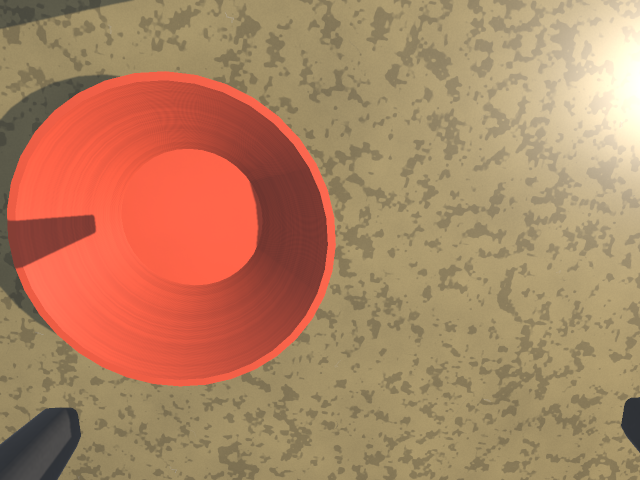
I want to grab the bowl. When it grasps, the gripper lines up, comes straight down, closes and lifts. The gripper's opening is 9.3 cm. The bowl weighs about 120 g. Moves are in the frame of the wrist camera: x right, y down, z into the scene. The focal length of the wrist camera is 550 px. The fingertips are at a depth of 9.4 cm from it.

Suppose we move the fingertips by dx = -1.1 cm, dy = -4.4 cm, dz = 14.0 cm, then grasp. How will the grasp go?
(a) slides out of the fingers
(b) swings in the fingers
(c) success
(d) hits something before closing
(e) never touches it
e
